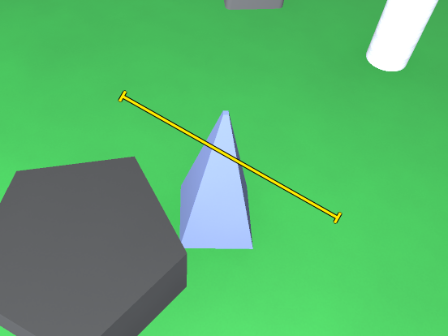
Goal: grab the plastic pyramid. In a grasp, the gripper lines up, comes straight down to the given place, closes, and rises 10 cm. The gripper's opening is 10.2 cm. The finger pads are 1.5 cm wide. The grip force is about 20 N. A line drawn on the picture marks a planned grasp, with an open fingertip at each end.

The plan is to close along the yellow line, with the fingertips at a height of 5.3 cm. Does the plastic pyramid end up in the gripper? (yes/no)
yes
